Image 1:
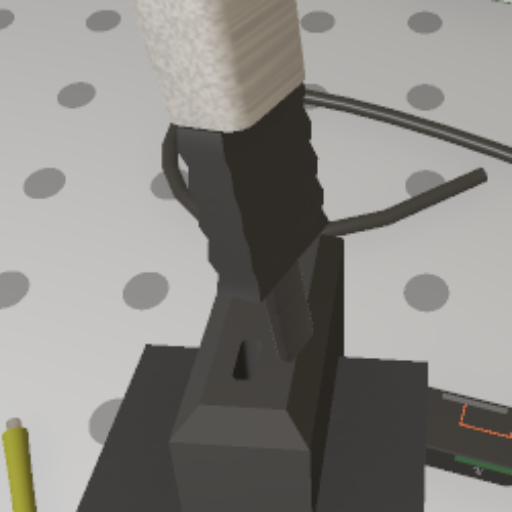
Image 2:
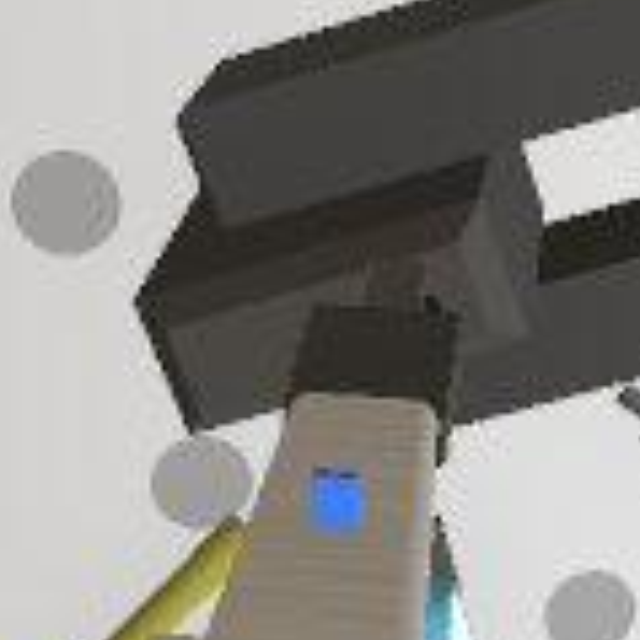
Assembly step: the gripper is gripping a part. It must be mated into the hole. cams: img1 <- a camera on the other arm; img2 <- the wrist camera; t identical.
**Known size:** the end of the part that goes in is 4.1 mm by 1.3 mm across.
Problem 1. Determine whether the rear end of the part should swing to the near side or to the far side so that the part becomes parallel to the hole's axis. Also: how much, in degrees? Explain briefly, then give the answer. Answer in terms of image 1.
If it were straight, the part would be seen about 44° from end-on
It's seen about 49° from end-on
Its rear end leans 49 - 44 = 5° to the far side, so its tip points to the near side
Answer: near side, 5°
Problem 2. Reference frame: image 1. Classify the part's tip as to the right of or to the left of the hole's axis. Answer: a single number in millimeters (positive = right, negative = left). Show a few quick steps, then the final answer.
Tip at x=296, y=345, hole at x=247, y=359
Gap along the axis ≈ 3.2 mm
Pushed straight in, it lands at x=297, y=372
Its miss has a component of 49.5 px right
Scale that way ≈ 11.81 px/mm
Offset = 49.5 / 11.81 = 4.2 mm
Answer: 4.2
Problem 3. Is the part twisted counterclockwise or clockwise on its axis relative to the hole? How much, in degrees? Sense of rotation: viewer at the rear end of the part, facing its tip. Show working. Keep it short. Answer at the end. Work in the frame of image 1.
Across its tip, its midline runs from x=290, y=344 to x=303, y=347
Matched to the hole, that would run from x=289, y=346 to x=304, y=345
So it's rolled about 21° clockwise
Answer: clockwise, 21°
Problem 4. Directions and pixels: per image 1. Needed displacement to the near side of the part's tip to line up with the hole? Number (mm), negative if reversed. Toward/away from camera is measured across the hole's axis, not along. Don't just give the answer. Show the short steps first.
Image 1: tip at x=296, y=345, hole at x=247, y=359
Image 2: tip at x=399, y=267, hole at x=410, y=313
Let g be the gap along the axis, d the offset away from image 1's camera, and s the offset to the right in image 1
s ≈ 4.2 mm
In image 1 it looks 0.6 mm out along the axis: 0.69 g + 0.73 d - 0.03 s = 0.6
In image 2 it looks -1.6 mm across the axis (right is positive): -0.7 d - 0.72 s = -1.6
Solving: g = 3.2 mm, d = -2.0 mm
Answer: -2.0
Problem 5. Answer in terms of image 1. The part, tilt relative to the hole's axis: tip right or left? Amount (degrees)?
right, 8°
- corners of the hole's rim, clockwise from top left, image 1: x=242, y=339, x=262, y=340, x=252, y=380, x=231, y=379
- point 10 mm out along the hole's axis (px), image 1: x=239, y=272
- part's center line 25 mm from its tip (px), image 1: x=233, y=70
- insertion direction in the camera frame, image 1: [-0.05, 0.80, 0.60]
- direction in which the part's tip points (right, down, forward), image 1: [0.10, 0.83, 0.55]
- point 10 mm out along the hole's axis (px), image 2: x=397, y=363
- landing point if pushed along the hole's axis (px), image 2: x=403, y=253
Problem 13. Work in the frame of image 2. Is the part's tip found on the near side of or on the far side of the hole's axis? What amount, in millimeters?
near side, 4.4 mm
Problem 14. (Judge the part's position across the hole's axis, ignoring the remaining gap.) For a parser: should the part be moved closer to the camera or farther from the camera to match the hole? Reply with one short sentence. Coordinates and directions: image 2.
It should be moved farther from the camera.
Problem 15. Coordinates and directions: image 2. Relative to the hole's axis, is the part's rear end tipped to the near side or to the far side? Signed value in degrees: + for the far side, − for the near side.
9
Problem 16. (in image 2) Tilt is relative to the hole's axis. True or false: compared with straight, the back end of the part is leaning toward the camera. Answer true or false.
false
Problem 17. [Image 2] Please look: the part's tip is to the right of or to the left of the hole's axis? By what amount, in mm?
left, 1.6 mm
